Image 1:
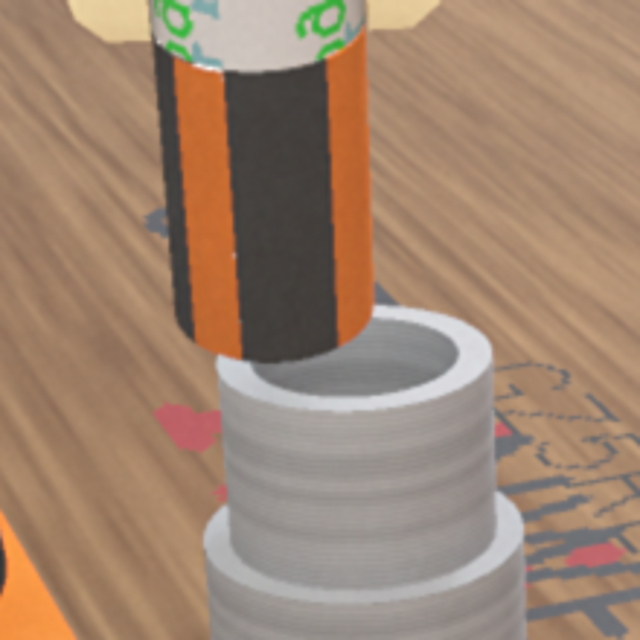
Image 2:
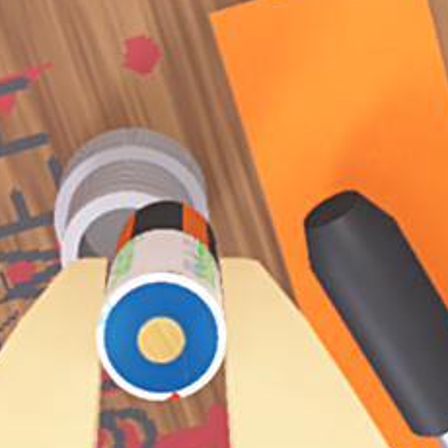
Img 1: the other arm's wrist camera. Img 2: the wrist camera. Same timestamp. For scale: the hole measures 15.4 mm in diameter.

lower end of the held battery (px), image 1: [274, 311]
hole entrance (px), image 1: [354, 356]
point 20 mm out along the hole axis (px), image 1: [341, 91]
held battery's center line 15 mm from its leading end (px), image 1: [264, 126]
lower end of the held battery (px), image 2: [166, 248]
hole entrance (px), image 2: [129, 255]
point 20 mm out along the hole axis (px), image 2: [125, 314]
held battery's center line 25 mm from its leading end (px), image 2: [164, 287]
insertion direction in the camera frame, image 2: [0.00, -0.36, 0.93]
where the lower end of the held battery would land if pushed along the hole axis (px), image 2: [166, 235]
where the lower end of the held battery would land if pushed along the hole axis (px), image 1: [278, 377]
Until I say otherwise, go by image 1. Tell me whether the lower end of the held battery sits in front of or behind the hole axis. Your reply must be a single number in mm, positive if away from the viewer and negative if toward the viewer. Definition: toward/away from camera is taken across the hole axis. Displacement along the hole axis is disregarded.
-3.2
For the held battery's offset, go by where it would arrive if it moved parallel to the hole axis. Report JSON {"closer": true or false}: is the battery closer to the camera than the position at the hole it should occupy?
{"closer": true}
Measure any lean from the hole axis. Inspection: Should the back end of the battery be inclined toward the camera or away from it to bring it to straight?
The back end should be inclined 11.7° away from the camera.
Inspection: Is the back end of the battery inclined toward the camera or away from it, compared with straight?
The back end is inclined 11.7° toward the camera.
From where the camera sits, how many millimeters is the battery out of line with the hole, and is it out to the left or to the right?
5.6 mm, to the left
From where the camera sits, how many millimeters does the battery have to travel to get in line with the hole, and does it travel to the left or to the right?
5.6 mm, to the right
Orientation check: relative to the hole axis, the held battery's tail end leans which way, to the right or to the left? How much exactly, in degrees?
0.5° right
